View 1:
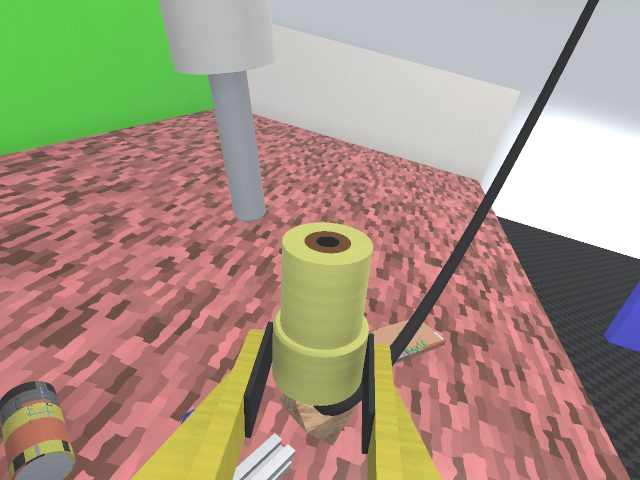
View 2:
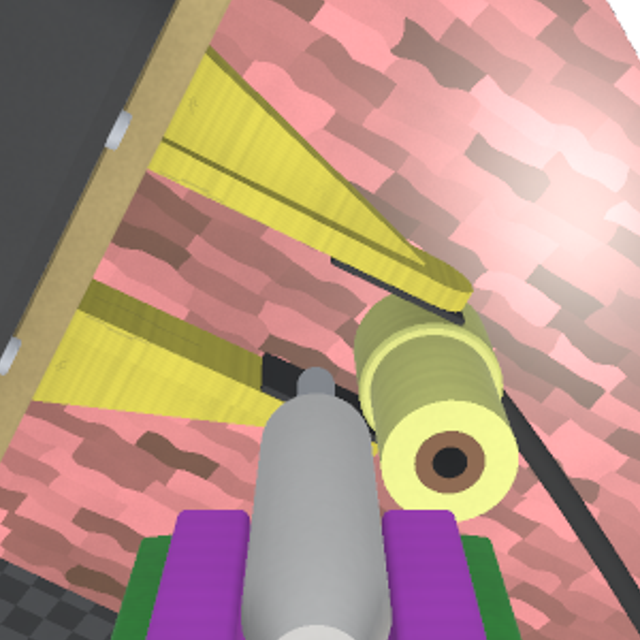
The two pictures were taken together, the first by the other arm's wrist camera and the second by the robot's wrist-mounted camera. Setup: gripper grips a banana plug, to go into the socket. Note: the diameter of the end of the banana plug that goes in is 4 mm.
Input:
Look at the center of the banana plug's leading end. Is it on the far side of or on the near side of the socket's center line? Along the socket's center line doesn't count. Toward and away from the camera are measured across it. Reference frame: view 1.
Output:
Near side
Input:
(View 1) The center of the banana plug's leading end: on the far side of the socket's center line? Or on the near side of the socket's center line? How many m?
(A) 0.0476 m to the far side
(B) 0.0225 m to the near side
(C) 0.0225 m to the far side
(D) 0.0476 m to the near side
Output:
B
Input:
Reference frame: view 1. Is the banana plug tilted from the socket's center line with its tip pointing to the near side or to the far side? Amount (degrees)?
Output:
Far side, 4°
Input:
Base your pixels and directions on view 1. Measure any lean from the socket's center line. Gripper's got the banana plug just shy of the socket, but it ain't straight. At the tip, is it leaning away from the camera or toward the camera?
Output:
Away
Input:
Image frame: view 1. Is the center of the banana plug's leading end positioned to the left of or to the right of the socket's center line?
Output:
Left
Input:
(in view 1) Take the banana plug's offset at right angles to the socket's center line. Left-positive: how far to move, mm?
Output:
-11.8 mm
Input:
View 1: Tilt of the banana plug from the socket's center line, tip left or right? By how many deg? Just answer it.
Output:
Right, 7°
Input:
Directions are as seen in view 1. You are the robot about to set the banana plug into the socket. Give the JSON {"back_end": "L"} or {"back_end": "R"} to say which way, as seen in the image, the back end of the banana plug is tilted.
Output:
{"back_end": "L"}
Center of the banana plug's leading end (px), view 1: [250, 216]
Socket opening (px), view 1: [327, 241]
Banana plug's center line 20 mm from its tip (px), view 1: [222, 42]
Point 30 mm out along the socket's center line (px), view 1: [341, 72]
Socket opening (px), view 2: [449, 462]
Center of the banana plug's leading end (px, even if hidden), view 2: [316, 383]
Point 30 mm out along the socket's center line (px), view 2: [489, 617]
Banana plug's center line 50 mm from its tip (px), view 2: [316, 627]
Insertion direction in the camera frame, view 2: [-0.03, -0.29, 0.96]
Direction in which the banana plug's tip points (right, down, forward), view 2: [0.00, -0.16, 0.99]
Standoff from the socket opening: 0.0149 m
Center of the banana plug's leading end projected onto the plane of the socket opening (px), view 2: [312, 325]
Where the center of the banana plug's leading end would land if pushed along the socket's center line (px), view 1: [252, 312]
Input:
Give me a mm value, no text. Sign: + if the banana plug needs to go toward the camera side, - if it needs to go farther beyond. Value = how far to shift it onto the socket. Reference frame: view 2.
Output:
-21.4
